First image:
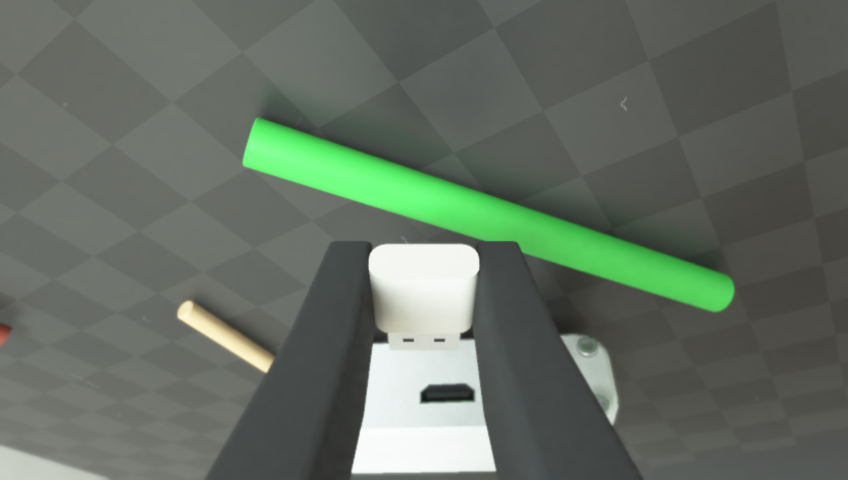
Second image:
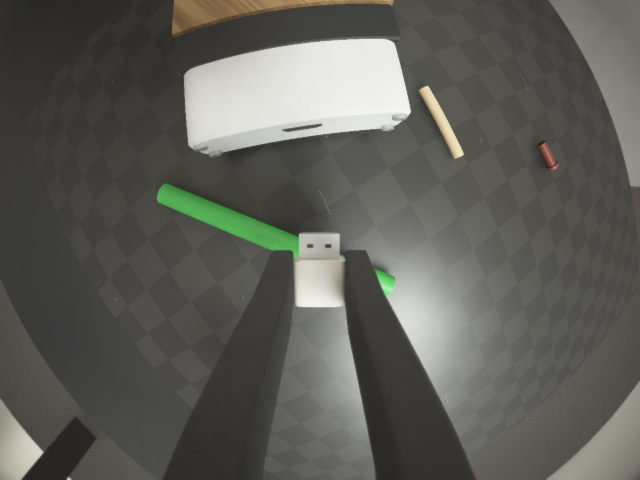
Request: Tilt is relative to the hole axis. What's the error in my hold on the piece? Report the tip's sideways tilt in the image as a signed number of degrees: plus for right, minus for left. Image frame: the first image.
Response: -8°
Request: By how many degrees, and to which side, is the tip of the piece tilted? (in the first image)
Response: 8° to the left
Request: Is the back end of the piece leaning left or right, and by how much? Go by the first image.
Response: Right, 8°
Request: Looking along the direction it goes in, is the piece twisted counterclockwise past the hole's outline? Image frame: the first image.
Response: Yes.
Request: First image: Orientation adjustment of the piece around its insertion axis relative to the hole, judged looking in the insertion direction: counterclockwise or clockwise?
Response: clockwise
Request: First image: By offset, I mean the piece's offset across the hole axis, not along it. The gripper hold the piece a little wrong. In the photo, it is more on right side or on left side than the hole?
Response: Left side
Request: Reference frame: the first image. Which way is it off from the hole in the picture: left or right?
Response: Left
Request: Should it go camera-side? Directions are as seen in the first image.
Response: No.
